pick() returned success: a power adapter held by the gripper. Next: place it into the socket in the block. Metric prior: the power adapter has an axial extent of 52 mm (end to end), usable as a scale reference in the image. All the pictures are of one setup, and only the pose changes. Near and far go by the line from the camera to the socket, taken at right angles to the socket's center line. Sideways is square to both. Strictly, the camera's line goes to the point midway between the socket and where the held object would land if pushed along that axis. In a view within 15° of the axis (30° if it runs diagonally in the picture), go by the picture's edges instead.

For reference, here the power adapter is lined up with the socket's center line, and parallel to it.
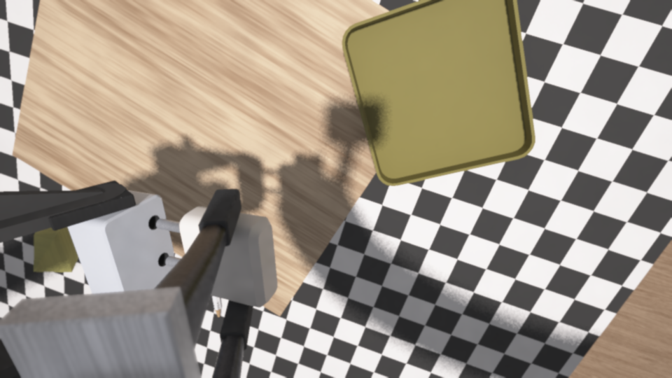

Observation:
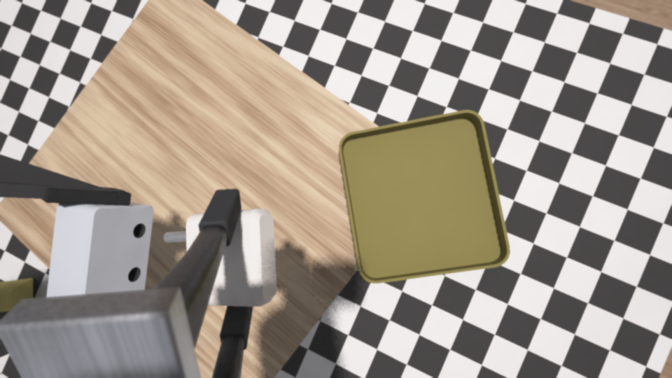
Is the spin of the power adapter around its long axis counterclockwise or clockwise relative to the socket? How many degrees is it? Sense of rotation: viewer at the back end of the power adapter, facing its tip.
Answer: clockwise, 2 degrees

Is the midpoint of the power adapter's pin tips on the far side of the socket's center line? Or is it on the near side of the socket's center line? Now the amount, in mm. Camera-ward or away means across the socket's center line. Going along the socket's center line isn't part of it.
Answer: far side, 7.9 mm

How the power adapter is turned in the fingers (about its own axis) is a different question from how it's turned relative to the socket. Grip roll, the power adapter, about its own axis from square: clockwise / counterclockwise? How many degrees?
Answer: clockwise, 27 degrees

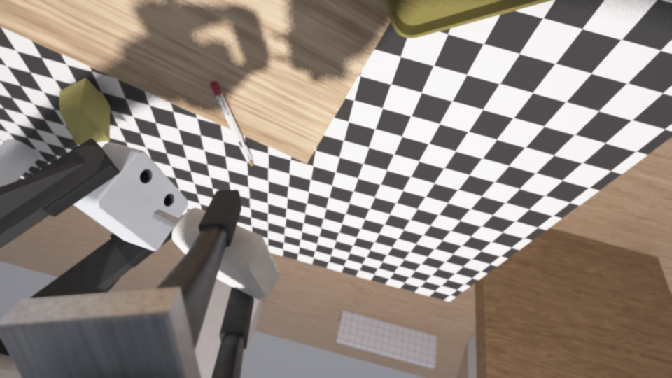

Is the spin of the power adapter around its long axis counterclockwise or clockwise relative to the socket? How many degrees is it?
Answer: clockwise, 3 degrees

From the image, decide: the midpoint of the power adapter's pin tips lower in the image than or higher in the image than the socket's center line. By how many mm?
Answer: lower, 14.3 mm

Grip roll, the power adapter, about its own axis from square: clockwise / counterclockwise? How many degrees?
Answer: counterclockwise, 29 degrees

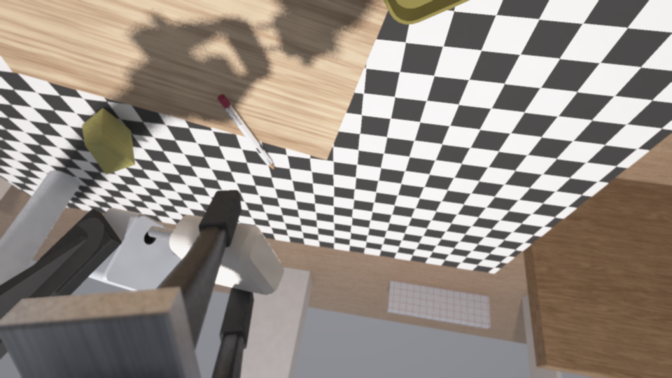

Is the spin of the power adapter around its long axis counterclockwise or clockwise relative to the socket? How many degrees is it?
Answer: clockwise, 11 degrees

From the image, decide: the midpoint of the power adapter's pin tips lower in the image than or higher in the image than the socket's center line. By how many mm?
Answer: higher, 0.8 mm

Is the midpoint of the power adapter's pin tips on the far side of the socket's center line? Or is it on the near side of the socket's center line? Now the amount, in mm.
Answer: near side, 4.9 mm

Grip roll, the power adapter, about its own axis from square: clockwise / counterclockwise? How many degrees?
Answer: counterclockwise, 29 degrees

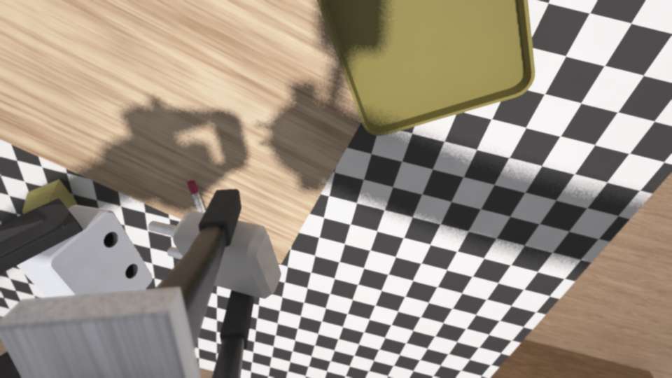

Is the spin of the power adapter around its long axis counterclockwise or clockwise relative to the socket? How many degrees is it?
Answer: counterclockwise, 9 degrees

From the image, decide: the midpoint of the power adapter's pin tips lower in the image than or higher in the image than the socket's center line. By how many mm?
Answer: higher, 9.8 mm

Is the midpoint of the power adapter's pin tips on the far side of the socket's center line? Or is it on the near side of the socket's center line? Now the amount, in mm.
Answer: far side, 6.7 mm

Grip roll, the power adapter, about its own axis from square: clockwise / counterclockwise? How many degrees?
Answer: counterclockwise, 23 degrees

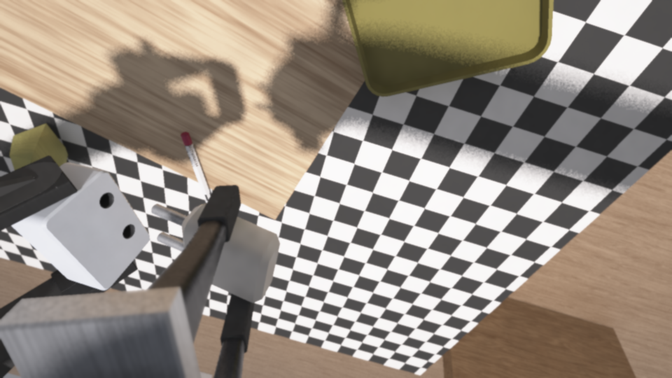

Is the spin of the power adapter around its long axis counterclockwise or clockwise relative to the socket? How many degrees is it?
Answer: clockwise, 3 degrees

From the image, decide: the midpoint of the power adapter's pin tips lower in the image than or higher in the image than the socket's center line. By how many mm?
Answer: higher, 1.4 mm

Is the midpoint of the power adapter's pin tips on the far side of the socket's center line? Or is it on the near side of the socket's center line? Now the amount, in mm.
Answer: far side, 6.0 mm

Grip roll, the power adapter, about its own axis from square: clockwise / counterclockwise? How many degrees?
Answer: counterclockwise, 18 degrees

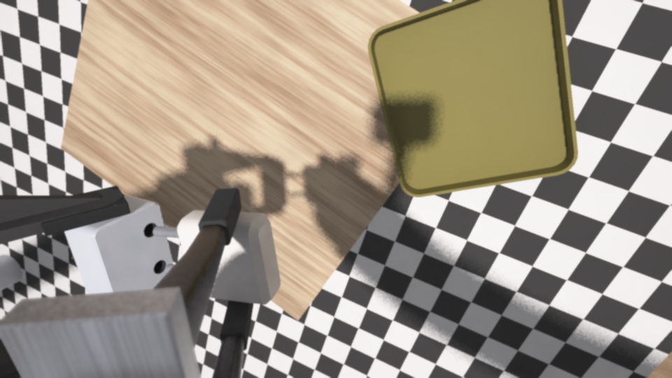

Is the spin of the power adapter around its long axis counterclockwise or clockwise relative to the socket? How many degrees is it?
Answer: counterclockwise, 1 degree

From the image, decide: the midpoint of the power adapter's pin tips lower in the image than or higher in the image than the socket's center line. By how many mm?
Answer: higher, 0.4 mm

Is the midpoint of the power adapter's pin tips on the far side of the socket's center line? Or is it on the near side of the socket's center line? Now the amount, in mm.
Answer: far side, 0.4 mm

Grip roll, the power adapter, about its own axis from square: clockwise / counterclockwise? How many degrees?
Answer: 0 degrees

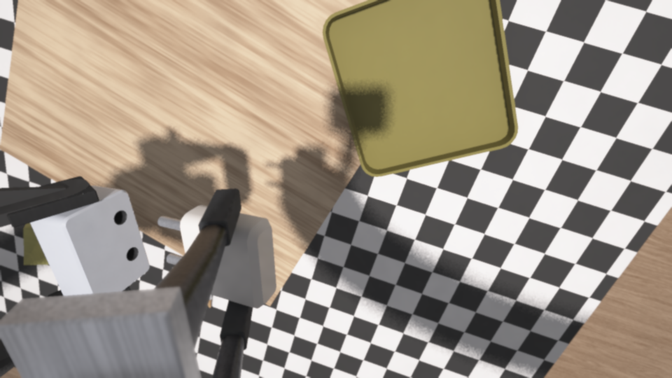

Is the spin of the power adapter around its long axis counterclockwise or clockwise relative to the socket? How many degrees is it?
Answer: clockwise, 2 degrees

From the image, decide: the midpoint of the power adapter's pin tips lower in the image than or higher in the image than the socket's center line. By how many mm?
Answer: higher, 1.9 mm

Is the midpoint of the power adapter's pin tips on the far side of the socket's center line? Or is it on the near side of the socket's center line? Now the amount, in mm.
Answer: far side, 4.0 mm

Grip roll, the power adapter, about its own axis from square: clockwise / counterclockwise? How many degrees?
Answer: 0 degrees
